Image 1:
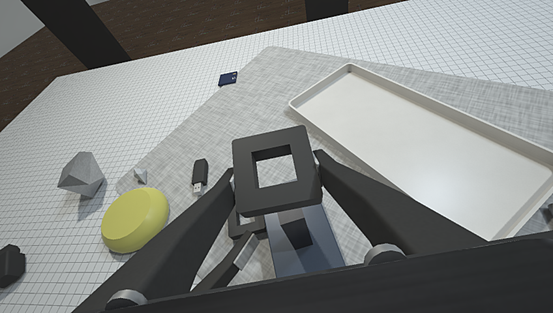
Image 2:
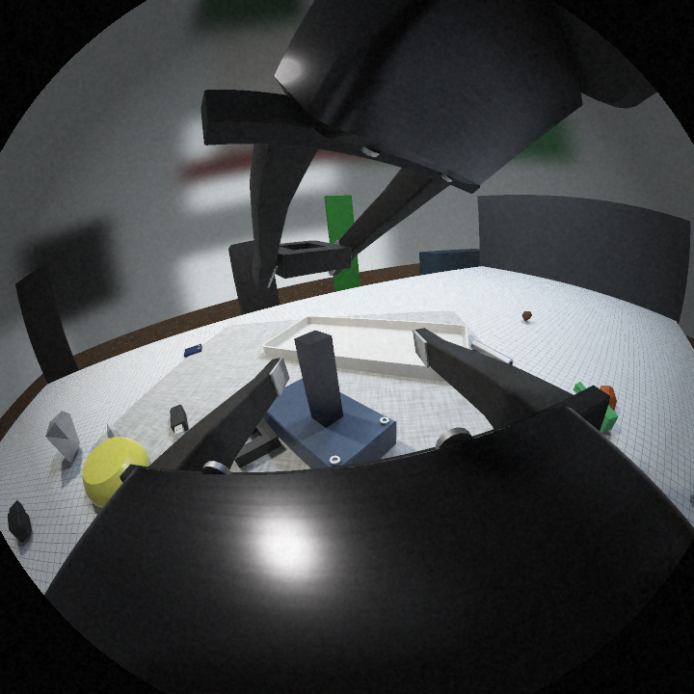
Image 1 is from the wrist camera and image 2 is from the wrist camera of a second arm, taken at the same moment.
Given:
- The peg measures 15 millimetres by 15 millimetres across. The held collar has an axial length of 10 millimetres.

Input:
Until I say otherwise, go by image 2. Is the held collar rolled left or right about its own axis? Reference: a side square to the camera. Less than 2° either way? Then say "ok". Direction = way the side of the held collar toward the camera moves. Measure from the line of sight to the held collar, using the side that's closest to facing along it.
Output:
right
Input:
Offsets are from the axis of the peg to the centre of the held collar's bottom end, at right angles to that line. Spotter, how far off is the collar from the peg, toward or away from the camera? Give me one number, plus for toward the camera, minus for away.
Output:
-1.6 mm
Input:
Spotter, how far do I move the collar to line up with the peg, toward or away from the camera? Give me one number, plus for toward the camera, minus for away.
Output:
+1.6 mm
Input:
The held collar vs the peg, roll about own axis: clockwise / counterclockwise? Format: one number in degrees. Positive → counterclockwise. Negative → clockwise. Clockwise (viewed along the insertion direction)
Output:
-6
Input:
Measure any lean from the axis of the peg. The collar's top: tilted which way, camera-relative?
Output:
Toward the camera.
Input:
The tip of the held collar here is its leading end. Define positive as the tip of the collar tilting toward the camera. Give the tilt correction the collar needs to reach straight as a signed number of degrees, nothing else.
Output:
7
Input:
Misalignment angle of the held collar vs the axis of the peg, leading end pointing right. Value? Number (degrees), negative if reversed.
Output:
-7
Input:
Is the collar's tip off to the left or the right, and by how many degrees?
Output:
The left, 7°
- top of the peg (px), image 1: (289, 209)
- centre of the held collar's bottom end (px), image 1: (276, 174)
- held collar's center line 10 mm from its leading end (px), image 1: (273, 165)
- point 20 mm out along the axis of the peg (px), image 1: (282, 194)
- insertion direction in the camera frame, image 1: [0.22, 0.58, 0.78]
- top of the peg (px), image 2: (312, 337)
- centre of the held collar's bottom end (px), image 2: (302, 265)
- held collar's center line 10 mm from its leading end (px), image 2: (301, 246)
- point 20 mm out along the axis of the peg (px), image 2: (306, 301)
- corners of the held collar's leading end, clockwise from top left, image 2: (257, 265), (314, 256), (352, 268), (284, 279)
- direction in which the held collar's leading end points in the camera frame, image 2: [-0.04, 0.86, 0.50]
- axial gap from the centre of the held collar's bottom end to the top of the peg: 38.4 mm
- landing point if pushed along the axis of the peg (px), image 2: (313, 335)
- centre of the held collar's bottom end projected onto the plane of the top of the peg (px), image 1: (290, 207)
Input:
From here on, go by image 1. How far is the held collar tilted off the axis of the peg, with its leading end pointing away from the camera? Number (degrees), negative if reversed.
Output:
+10
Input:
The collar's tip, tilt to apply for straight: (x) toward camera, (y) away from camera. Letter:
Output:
x
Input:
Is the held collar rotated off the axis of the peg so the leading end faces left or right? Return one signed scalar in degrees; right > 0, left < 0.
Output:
0
